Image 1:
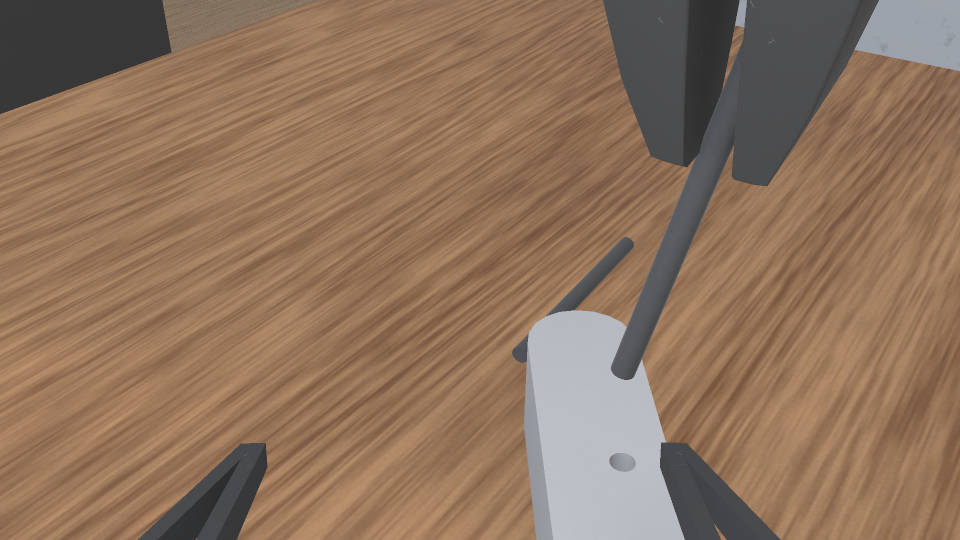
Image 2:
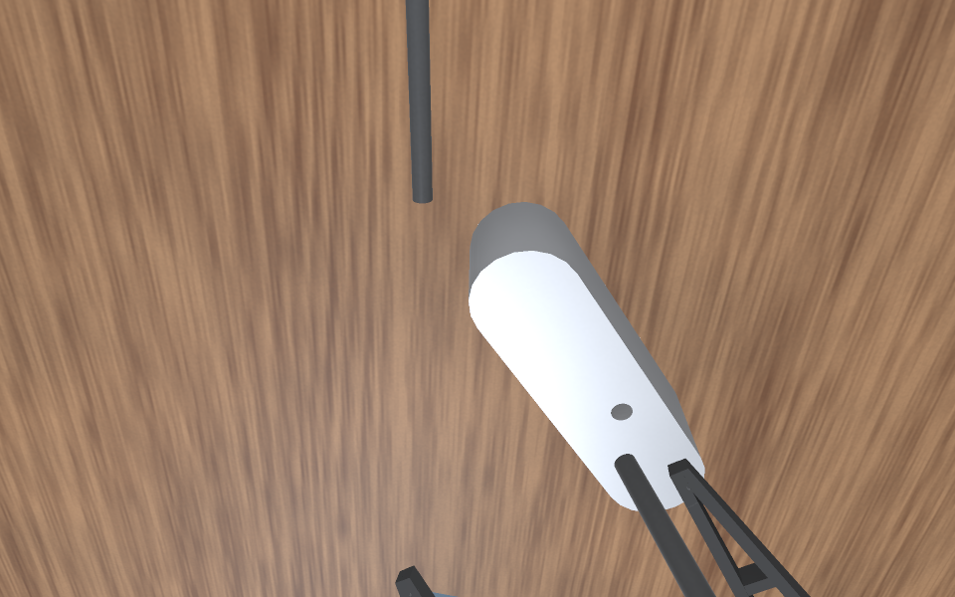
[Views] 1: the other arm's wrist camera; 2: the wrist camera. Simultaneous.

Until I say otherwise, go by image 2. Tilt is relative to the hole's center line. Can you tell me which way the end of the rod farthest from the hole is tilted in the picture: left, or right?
Right
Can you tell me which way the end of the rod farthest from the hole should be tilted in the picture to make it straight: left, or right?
Left
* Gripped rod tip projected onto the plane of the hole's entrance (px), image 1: [613, 447]
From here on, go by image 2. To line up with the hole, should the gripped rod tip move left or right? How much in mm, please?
1.9 mm right
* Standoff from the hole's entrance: 17.0 mm
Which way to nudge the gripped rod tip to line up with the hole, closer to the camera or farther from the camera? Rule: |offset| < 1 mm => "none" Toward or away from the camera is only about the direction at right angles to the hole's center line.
Farther
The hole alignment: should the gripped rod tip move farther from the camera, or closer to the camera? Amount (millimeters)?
3.1 mm farther
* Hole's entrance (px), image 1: [622, 462]
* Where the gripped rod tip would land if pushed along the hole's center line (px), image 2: [609, 402]
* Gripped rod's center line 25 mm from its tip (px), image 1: [672, 251]
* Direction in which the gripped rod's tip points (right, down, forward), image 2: [-0.21, -0.49, 0.84]
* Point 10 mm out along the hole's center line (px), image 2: [630, 445]
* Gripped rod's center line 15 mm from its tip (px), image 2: [660, 525]
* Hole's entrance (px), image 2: [621, 412]
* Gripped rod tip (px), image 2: [624, 462]
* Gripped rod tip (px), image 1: [622, 370]
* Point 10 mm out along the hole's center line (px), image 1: [628, 417]
